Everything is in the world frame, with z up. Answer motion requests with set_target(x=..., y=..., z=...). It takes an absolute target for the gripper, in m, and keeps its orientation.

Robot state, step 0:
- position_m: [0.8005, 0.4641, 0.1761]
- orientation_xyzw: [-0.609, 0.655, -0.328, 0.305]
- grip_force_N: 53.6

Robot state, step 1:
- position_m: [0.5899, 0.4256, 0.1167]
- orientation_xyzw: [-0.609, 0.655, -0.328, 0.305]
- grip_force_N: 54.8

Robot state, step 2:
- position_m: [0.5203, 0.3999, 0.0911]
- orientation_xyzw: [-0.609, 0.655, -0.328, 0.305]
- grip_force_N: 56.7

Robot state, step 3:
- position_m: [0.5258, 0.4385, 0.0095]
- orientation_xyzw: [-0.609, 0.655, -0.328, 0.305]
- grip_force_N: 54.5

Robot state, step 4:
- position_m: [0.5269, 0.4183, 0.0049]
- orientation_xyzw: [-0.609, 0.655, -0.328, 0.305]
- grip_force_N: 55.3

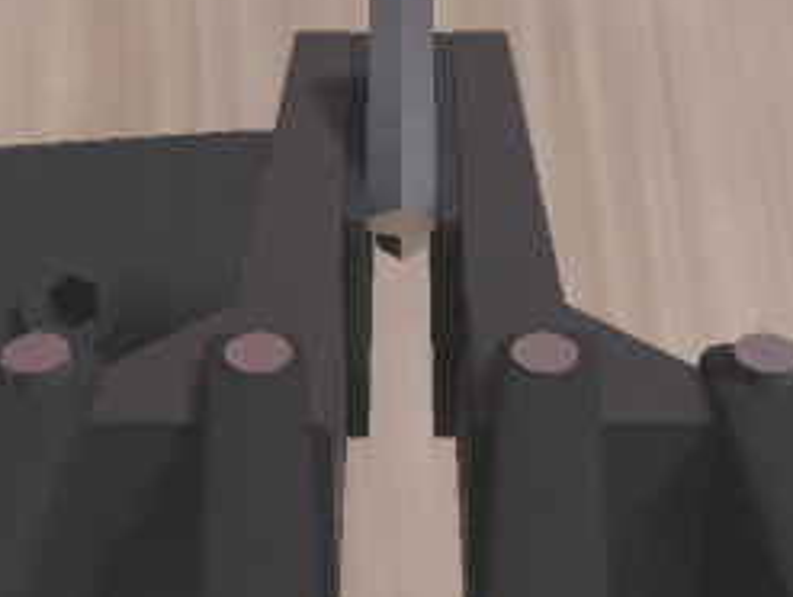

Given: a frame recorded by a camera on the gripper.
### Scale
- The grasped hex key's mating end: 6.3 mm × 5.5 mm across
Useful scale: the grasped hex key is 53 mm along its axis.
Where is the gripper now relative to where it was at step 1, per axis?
[-0.0630, -0.0073, -0.1118]
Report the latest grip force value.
55.3 N
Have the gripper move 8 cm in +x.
set_target(x=0.6069, y=0.4183, z=0.0049)
